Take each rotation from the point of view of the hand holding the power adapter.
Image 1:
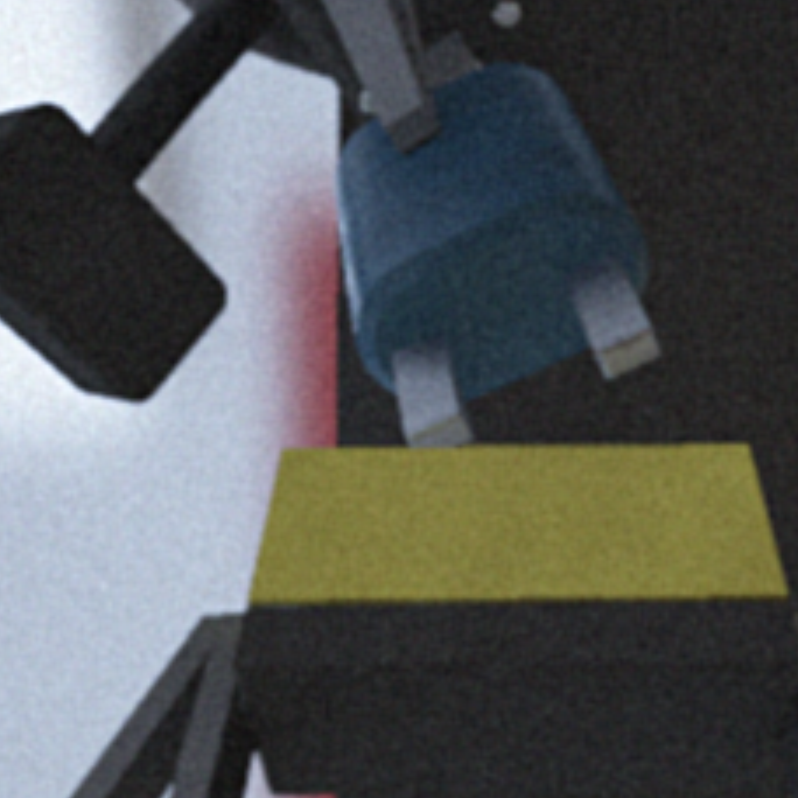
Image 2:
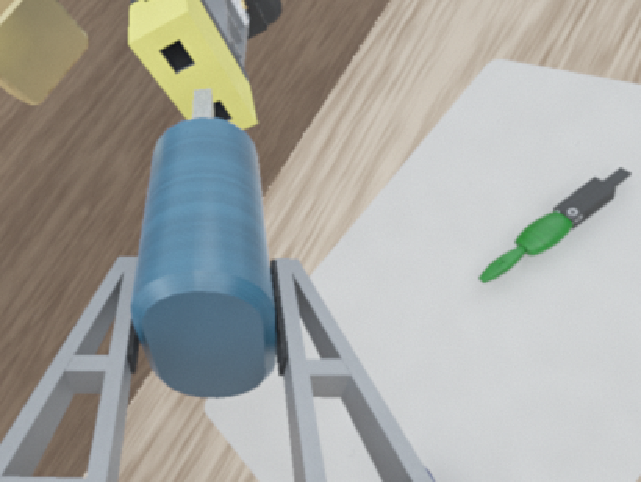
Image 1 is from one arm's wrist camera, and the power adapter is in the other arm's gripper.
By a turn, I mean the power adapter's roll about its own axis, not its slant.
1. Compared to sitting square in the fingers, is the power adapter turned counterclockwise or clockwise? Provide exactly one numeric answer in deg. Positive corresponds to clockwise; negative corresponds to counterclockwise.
-7
